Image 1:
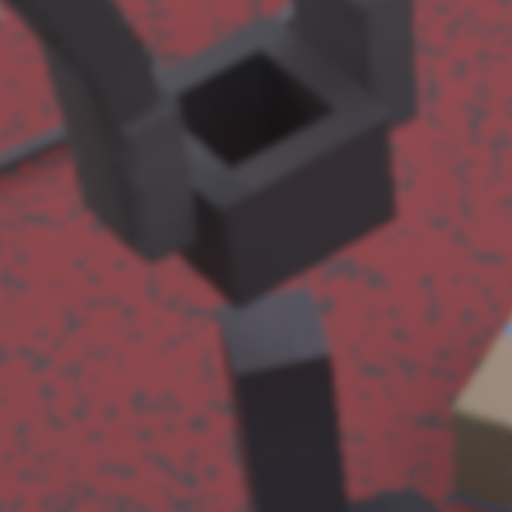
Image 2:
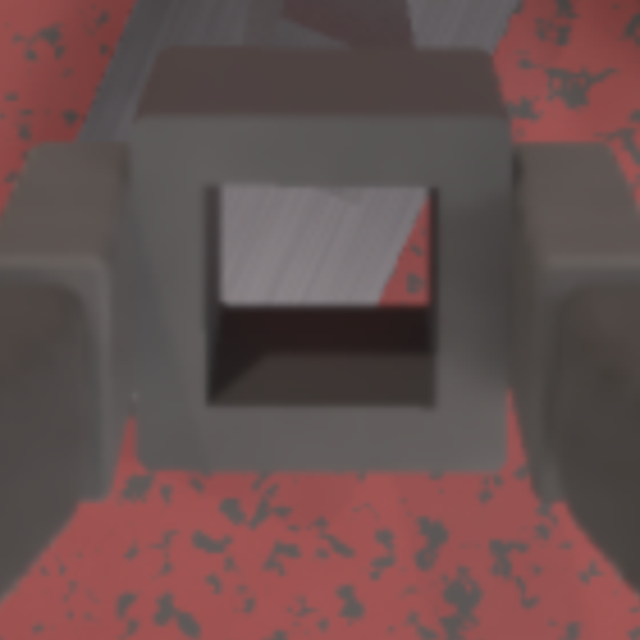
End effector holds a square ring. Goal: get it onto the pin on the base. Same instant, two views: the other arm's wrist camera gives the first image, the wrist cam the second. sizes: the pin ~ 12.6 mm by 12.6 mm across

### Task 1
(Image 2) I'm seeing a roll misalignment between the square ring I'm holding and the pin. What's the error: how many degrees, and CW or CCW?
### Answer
23° CCW
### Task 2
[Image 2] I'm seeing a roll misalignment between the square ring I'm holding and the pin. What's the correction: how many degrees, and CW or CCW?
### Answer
23° CW
